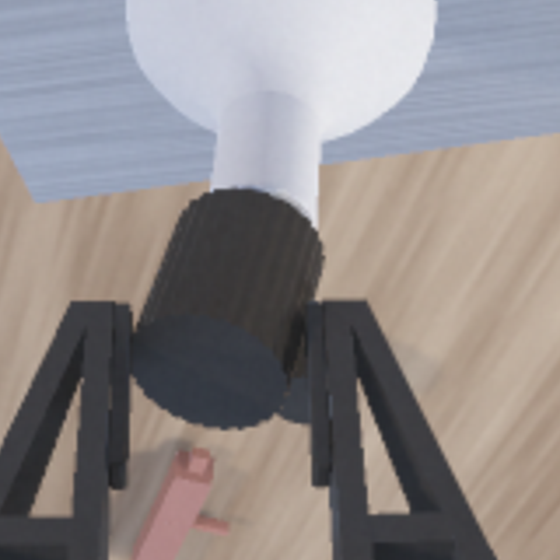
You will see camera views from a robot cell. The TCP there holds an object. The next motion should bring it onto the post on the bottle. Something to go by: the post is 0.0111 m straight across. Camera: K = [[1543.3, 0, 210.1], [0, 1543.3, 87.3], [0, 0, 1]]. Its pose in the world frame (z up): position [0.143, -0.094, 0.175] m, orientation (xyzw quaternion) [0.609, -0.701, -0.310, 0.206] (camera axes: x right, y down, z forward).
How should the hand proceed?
Tilt the object's rear end 9 degrees right and 5 degrees away from the camera, pivoting on its leading end. Move the object 1.0 mm right and 1.1 mm toward the camera. Then slide it straight on.
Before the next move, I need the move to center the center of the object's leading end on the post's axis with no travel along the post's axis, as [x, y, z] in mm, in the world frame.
[0.9, -1.2, 0.0]
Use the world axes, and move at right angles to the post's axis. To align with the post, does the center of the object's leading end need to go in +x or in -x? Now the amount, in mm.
0.9 mm +x
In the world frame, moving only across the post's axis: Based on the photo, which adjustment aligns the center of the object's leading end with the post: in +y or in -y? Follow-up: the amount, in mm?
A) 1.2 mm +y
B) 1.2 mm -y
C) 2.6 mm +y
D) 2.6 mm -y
B
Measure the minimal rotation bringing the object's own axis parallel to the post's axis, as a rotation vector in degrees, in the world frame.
[8, -7, 0]
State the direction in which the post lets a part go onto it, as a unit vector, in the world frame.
[0.00, 0.00, -1.00]
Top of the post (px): (261, 225)
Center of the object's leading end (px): (249, 245)
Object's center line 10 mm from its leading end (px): (226, 315)
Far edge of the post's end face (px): (258, 260)
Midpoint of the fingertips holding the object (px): (218, 313)
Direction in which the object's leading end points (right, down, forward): [0.25, -0.60, 0.76]
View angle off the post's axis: 49 degrees
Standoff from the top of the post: 1.9 mm
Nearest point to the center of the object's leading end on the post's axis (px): (260, 239)
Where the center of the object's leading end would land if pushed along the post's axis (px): (251, 231)
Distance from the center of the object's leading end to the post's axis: 1.5 mm
